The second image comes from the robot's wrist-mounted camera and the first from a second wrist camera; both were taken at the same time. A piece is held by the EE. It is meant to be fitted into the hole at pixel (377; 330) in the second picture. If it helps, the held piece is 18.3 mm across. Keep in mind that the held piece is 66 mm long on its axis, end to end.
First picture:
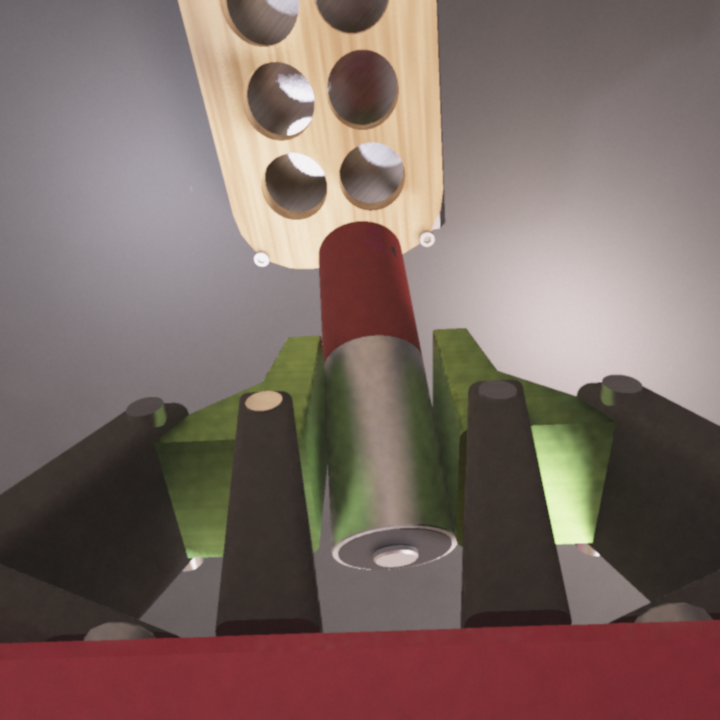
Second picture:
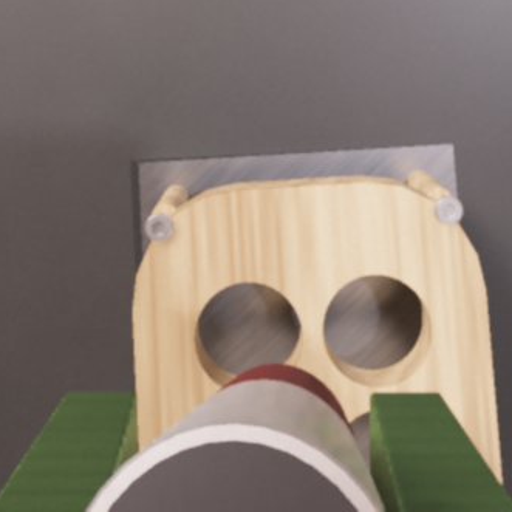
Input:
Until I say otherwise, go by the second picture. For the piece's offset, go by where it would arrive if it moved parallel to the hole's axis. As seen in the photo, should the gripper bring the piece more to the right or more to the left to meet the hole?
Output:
It should bring it more to the right.
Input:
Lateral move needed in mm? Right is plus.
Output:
17.4 mm
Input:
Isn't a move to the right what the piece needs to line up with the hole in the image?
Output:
Yes
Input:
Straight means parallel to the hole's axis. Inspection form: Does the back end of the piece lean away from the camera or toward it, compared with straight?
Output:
The back end leans 18° toward the camera.
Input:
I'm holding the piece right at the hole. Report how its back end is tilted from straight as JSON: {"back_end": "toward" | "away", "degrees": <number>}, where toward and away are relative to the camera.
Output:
{"back_end": "toward", "degrees": 18}
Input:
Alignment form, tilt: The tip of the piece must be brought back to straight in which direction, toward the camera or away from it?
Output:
The tip must be brought back 18° toward the camera.
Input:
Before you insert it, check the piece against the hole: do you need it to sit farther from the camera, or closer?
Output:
Farther
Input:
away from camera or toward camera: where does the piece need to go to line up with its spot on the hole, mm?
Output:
away from camera, 6.1 mm
